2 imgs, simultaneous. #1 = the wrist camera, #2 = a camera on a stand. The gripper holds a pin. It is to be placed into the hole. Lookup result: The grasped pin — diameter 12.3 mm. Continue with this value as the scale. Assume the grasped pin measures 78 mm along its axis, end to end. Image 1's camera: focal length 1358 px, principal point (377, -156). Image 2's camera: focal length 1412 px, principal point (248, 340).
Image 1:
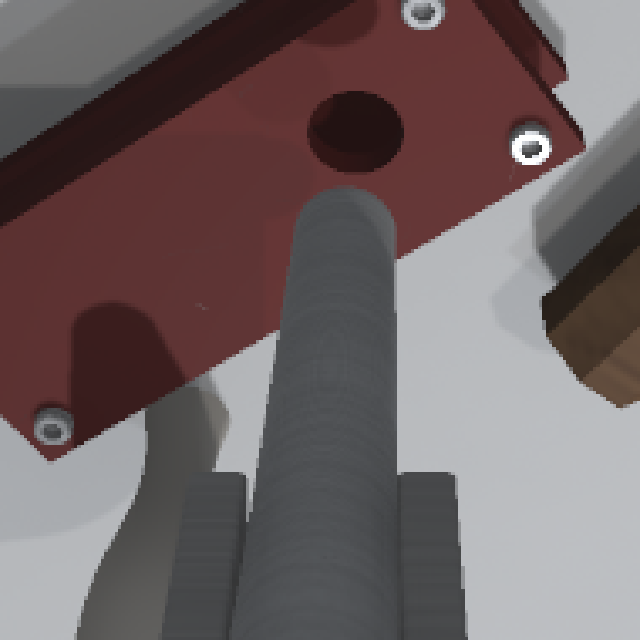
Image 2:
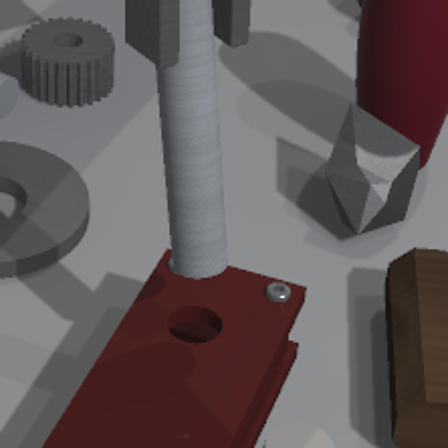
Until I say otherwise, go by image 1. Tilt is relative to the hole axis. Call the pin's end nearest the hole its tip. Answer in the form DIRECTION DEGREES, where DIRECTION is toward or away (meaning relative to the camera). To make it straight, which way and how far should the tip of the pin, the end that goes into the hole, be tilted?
toward 12

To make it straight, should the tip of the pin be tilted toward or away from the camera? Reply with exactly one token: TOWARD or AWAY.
TOWARD

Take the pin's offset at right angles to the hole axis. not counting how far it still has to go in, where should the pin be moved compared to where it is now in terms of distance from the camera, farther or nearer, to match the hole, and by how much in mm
nearer, 1.7 mm

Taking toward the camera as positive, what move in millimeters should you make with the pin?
1.7 mm

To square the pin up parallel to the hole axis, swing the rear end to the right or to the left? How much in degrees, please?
1° right

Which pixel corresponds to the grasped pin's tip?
(345, 234)

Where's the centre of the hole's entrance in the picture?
(355, 132)

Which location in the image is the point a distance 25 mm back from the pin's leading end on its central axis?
(336, 345)

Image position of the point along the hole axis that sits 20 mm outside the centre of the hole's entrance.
(352, 226)

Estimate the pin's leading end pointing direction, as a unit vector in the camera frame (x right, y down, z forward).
[0.01, -0.17, 0.99]

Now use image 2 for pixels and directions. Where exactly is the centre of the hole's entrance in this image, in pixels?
(194, 324)

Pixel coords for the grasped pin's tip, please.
(200, 264)

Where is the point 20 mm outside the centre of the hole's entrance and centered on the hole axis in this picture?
(199, 256)

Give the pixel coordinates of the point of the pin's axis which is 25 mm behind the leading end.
(192, 161)

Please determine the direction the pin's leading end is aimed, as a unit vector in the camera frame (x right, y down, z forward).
[0.05, 0.84, 0.54]

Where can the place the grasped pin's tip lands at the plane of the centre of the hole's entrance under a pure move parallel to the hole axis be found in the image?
(195, 329)

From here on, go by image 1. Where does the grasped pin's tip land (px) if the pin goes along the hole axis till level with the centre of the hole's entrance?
(348, 143)
